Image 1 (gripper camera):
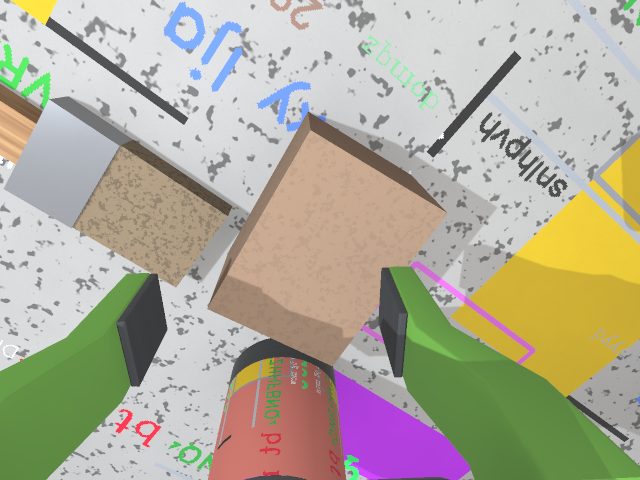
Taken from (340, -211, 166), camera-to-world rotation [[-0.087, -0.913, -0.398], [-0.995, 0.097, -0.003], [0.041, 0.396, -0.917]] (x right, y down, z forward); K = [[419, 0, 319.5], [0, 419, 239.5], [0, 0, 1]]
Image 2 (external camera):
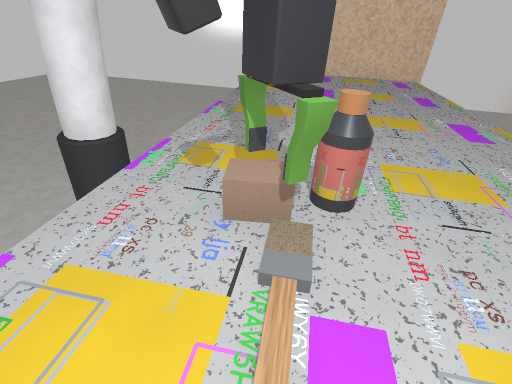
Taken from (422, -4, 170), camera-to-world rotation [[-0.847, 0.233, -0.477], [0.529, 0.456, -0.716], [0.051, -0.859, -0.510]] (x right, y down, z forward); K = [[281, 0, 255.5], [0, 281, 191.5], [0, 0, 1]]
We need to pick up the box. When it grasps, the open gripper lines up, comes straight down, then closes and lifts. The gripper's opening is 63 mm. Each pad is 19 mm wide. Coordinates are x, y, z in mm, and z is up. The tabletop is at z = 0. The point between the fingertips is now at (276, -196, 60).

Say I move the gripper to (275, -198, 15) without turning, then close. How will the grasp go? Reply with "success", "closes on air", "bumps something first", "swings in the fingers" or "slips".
bumps something first

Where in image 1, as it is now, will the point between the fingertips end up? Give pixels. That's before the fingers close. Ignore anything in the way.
(285, 242)

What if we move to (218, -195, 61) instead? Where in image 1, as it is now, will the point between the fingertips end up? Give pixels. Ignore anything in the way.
(290, 446)
